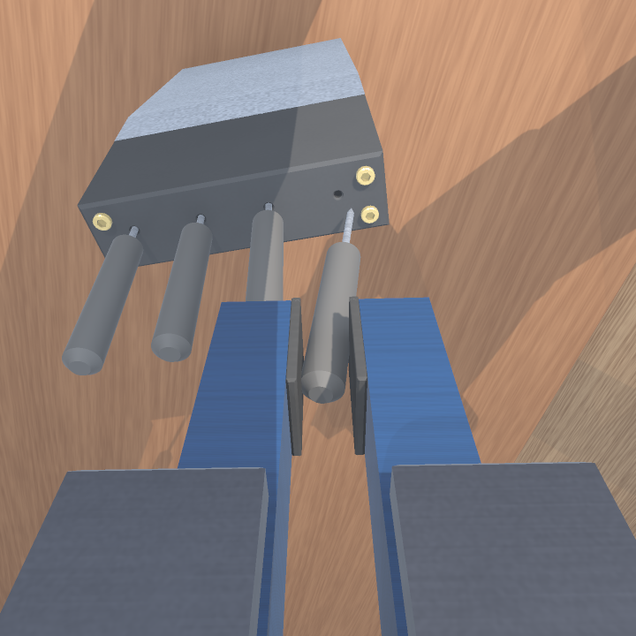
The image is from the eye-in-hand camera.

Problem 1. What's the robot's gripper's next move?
Swing the held part's rear end 9° right and 4° away from the camera, pivoting on its tip. Move the held part 3.1 mm left and 3.5 mm towards the camera. Then guide it straight in.

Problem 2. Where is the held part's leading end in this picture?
(351, 208)

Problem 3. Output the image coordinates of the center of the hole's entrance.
(338, 195)

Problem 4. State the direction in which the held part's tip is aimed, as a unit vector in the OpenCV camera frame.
[0.13, -0.64, 0.76]

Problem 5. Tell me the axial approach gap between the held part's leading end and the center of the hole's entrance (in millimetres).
2.6

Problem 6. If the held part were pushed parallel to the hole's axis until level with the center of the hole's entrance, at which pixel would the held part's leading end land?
(350, 203)
